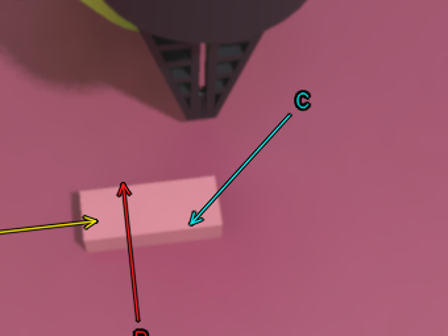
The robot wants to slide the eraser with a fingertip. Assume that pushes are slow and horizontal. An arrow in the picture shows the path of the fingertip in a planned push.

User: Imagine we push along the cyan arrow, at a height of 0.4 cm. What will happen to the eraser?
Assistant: It slides, and turns clockwise by about 20° (seen from above).
